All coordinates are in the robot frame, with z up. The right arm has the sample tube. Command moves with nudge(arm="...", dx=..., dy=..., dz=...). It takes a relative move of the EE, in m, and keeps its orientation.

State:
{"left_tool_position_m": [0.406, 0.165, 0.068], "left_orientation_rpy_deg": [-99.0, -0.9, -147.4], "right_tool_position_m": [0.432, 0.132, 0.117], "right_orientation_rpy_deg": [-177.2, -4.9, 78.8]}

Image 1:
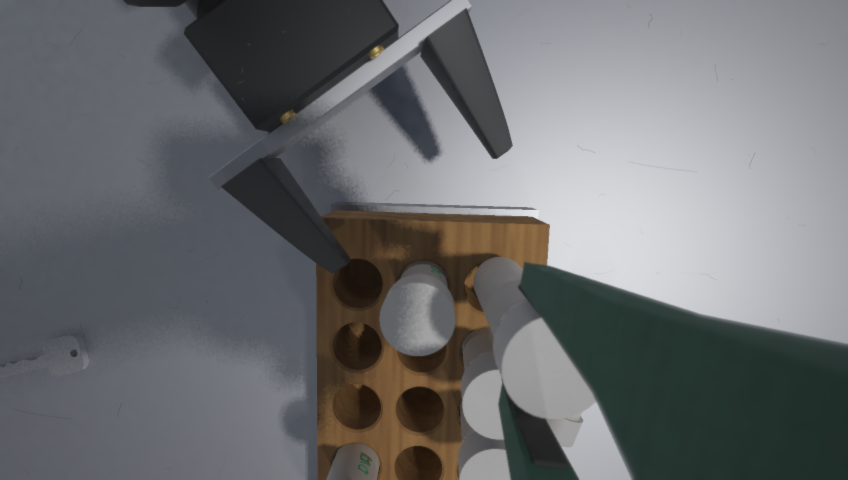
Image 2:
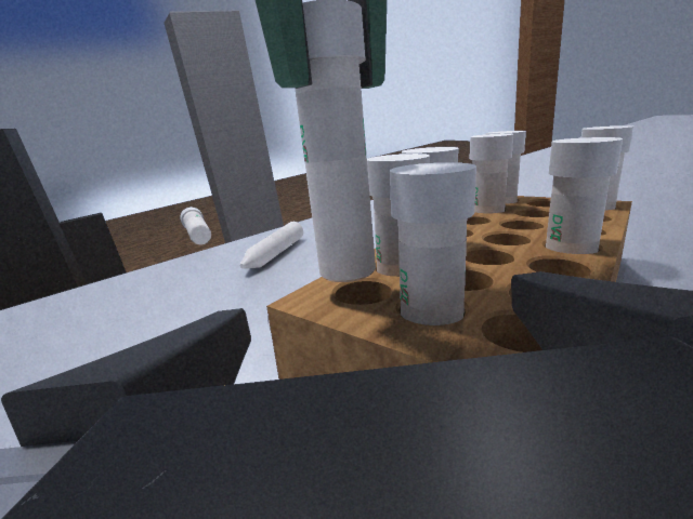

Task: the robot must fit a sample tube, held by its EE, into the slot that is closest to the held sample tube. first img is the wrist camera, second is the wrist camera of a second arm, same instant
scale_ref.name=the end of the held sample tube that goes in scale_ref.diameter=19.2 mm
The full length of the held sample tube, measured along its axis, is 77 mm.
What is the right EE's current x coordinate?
0.432

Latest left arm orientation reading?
[-99.0, -0.9, -147.4]
